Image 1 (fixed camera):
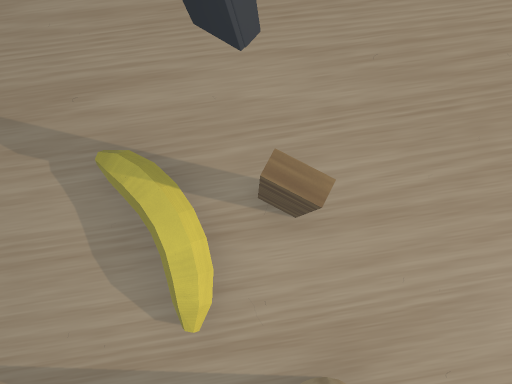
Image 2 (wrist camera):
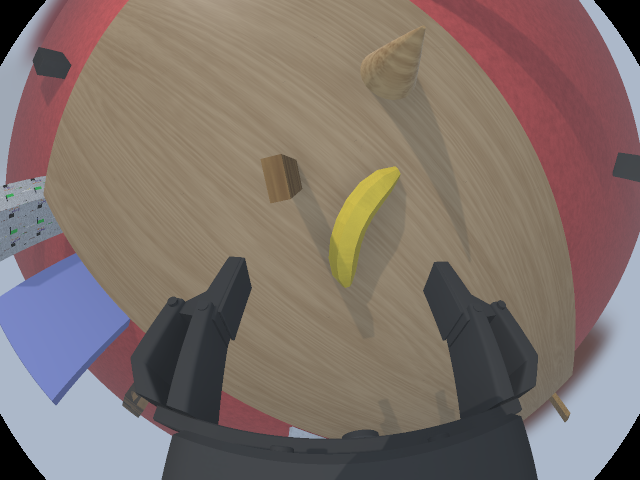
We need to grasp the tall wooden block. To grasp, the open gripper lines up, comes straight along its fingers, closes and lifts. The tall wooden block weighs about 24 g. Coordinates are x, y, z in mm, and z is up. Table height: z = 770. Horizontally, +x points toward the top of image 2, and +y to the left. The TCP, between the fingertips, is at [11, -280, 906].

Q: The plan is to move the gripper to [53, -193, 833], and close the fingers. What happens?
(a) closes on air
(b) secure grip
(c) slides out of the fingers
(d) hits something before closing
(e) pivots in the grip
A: d
